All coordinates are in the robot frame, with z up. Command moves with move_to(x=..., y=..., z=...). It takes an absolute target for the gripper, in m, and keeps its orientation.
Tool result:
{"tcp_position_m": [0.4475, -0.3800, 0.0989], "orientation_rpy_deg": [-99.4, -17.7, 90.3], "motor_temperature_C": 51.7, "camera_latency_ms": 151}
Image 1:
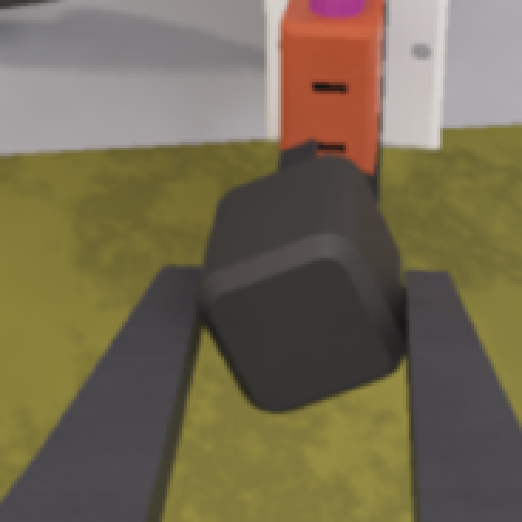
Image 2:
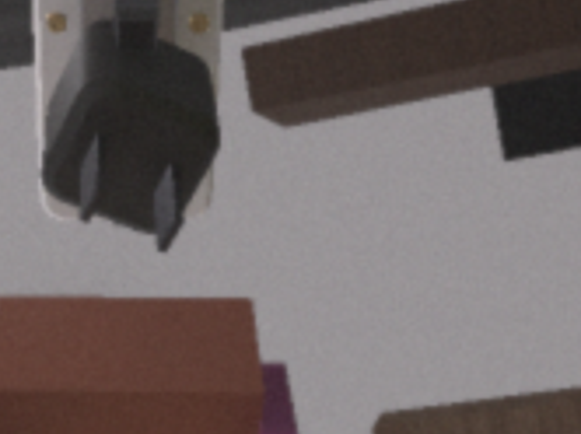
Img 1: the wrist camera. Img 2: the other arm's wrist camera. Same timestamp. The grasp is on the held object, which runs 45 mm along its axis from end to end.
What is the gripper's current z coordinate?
0.0989
